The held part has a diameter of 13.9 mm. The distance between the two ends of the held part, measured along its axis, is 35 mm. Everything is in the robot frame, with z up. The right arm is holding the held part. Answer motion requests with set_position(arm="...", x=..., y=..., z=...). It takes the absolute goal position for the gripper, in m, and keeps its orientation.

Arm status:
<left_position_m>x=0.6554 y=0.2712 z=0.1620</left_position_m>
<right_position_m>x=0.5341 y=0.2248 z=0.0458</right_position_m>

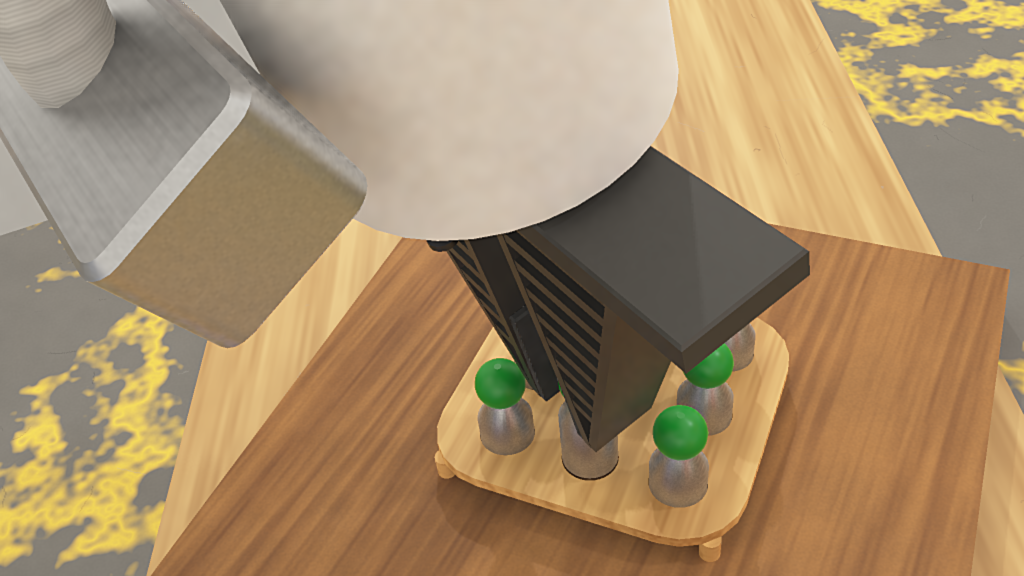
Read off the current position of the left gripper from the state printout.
x=0.6554 y=0.2712 z=0.1620
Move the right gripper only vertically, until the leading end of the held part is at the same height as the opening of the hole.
set_position(arm="right", x=0.5341, y=0.2248, z=0.0456)
